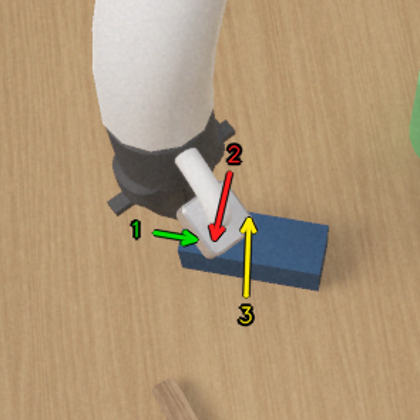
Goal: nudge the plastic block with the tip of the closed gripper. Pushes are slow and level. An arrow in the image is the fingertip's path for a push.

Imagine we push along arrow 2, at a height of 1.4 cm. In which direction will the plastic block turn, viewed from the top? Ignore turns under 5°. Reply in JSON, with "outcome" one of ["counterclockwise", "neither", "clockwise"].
{"outcome": "counterclockwise"}
